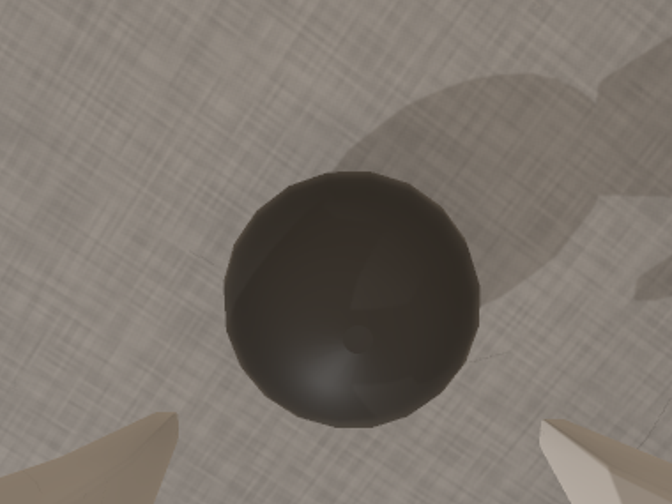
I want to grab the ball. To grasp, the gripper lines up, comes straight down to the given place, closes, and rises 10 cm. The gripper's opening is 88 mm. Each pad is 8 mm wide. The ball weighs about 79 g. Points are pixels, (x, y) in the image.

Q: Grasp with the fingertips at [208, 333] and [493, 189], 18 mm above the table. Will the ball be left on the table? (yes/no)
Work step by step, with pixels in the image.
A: Way in: clear.
The fingers overlap it by 45 mm from their tips.
Width at the pads: 62 mm
Once gripped, the pads press on it head-on.
Weight: about 79 g
Center of mass: [349, 297], 5 mm horizontally from the middle of where it's gripped
The pads can hold that.
Answer: no
